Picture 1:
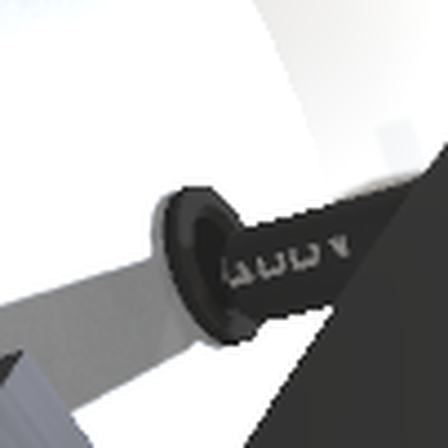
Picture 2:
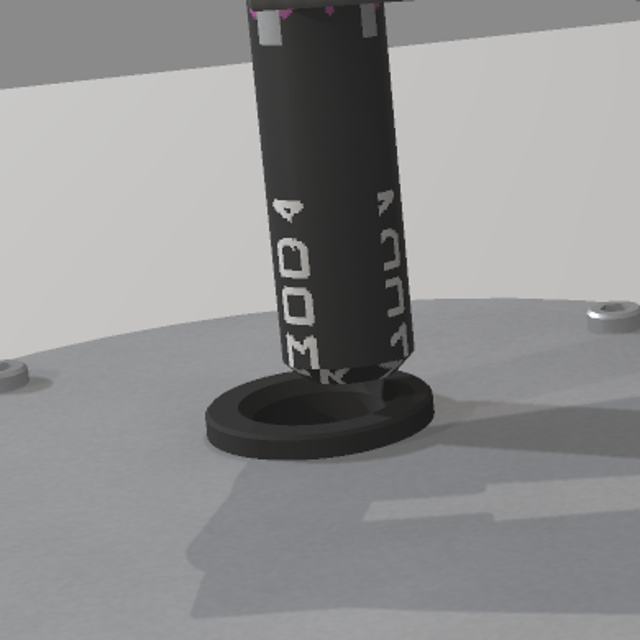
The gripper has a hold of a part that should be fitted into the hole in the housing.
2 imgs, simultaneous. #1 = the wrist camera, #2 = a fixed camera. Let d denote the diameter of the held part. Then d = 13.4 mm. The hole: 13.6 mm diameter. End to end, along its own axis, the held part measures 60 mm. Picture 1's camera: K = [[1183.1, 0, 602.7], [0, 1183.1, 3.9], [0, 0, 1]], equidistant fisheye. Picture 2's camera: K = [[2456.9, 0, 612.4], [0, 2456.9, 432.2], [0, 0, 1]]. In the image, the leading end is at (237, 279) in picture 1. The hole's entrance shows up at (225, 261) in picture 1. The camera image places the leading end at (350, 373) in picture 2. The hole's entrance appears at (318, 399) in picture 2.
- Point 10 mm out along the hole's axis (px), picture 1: (286, 239)
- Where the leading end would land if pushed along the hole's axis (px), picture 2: (352, 391)
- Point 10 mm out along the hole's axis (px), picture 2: (308, 304)
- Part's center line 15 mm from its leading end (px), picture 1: (336, 253)
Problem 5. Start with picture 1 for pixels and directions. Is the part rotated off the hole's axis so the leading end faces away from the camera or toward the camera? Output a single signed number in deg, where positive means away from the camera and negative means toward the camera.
-1.9
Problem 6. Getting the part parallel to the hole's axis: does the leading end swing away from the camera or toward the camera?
Away
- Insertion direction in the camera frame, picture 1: [-0.93, 0.36, 0.09]
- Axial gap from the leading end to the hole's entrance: 2 mm
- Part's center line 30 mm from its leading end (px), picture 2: (322, 78)
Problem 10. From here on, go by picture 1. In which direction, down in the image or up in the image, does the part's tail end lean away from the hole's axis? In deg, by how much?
Down, 4.3°
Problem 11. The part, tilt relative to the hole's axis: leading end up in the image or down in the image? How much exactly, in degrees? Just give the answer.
Up, 4.3°
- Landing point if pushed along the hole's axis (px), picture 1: (225, 283)
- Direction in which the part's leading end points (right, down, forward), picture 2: [0.07, 0.97, 0.24]
